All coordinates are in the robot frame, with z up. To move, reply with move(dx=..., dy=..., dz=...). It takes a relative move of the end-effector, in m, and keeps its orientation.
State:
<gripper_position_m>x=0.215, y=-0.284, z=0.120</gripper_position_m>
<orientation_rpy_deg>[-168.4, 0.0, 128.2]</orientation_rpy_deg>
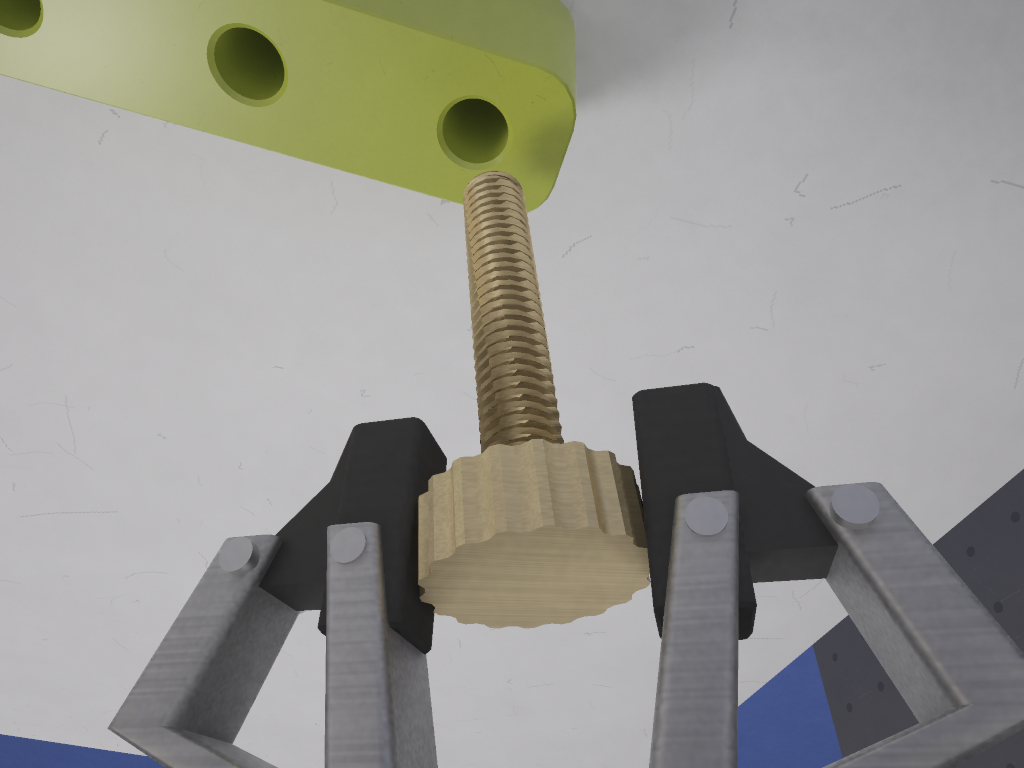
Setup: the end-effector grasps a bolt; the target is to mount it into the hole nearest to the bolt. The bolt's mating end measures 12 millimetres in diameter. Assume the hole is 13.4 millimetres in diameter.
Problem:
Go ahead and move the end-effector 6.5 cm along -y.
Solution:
move(dx=0.000, dy=-0.065, dz=0.000)
